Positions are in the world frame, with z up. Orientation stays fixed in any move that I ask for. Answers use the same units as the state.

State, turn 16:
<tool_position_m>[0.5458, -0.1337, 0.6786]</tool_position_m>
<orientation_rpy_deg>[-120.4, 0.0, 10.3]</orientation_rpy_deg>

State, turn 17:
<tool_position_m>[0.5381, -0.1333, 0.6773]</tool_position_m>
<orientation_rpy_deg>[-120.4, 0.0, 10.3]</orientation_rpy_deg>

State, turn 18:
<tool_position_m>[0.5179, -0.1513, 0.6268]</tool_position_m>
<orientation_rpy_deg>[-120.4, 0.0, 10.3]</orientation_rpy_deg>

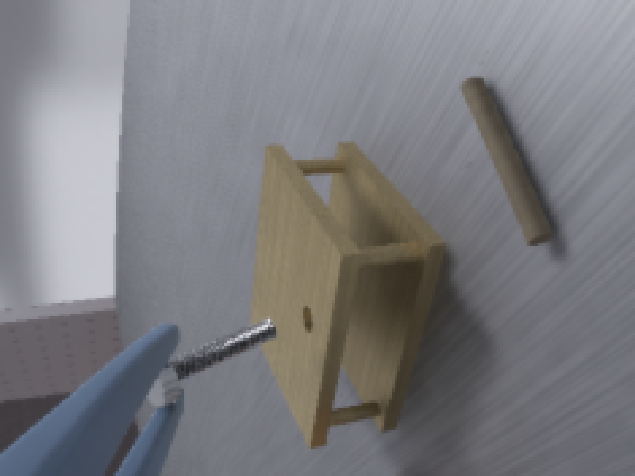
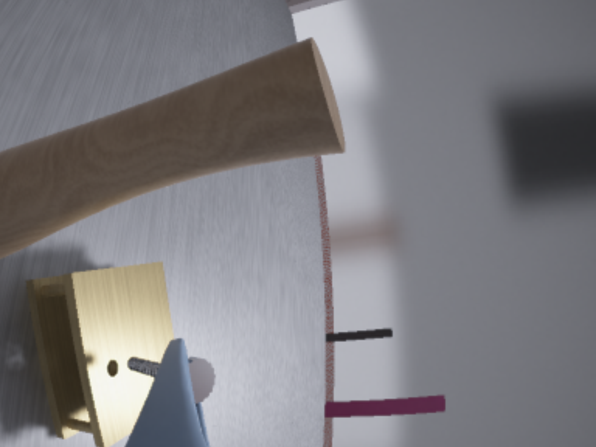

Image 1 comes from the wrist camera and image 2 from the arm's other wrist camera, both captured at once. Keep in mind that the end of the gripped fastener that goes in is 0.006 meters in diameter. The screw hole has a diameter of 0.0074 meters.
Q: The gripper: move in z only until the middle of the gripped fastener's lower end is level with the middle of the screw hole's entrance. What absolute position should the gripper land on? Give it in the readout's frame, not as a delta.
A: [0.5179, -0.1513, 0.6166]

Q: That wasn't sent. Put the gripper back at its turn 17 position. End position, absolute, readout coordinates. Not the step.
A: [0.5381, -0.1333, 0.6773]

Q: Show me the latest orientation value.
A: [-120.4, 0.0, 10.3]
